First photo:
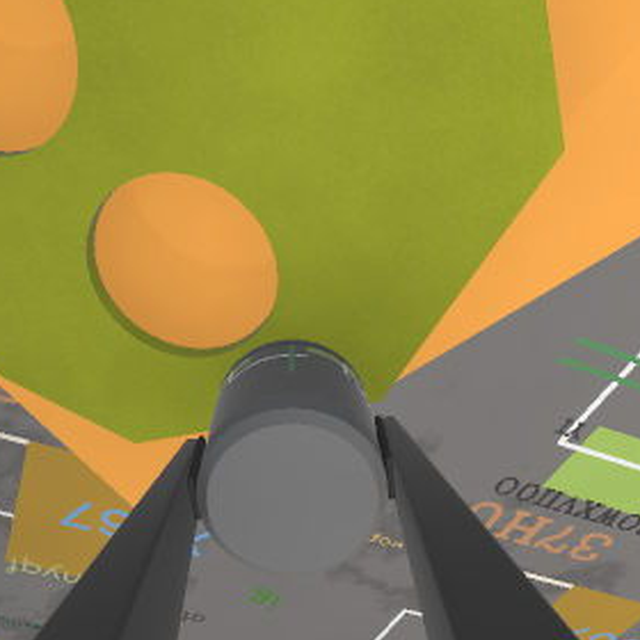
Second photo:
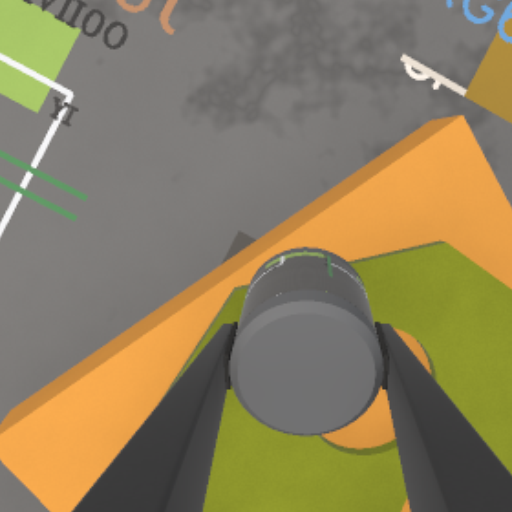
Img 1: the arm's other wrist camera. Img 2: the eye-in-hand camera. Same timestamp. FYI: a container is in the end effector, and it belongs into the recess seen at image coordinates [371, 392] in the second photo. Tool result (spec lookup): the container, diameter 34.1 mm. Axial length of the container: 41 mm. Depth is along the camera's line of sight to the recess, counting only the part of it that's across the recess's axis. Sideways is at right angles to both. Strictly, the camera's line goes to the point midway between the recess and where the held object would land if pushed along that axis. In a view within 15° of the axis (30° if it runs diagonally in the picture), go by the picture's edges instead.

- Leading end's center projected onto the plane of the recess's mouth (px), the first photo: [296, 392]
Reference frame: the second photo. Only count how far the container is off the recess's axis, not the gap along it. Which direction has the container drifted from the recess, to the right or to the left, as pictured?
It has drifted to the left.
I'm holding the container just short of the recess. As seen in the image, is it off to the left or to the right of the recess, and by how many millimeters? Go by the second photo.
To the left, 22.2 mm
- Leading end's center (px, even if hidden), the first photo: [292, 407]
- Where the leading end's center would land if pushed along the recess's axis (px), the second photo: [302, 297]
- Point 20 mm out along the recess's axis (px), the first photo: [150, 312]
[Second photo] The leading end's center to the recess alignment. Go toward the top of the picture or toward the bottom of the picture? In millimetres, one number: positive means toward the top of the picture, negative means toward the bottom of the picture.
-31.7
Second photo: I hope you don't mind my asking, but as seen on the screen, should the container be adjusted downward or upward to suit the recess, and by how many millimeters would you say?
Downward, 31.7 mm
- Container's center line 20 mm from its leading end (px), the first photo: [292, 447]
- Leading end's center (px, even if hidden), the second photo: [306, 302]
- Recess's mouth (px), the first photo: [180, 271]
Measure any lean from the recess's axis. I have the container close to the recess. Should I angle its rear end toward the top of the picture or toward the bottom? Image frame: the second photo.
Top
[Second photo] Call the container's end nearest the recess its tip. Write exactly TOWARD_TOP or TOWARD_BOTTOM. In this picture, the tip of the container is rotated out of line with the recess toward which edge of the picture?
TOWARD_TOP
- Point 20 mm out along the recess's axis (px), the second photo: [393, 419]
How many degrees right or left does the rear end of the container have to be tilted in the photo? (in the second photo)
11° right.
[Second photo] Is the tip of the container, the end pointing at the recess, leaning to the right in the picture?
Yes
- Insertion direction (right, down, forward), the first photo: [0.17, -0.53, 0.83]
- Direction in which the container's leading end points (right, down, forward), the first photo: [0.00, -0.37, 0.93]
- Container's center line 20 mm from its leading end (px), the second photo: [306, 333]
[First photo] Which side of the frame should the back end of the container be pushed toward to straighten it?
Left
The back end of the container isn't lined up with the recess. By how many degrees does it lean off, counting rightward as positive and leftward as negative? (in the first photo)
+4°
